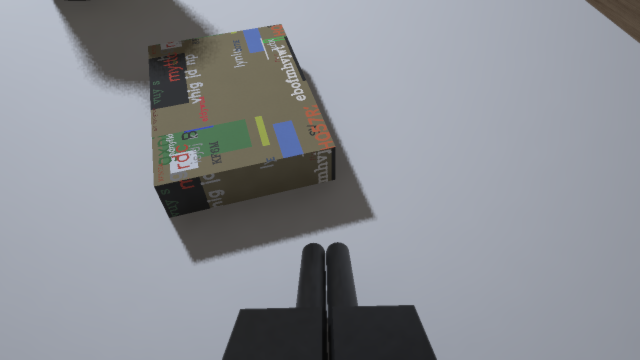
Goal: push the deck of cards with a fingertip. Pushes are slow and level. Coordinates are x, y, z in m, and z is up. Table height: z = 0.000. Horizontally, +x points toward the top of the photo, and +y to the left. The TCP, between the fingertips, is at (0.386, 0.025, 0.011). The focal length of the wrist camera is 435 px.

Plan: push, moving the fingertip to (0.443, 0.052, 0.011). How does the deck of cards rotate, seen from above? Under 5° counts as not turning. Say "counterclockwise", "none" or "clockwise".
none

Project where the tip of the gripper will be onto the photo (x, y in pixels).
(257, 150)

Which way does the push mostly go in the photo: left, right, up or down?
up

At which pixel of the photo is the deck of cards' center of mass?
(233, 106)

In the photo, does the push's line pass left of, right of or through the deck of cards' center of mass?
Through it
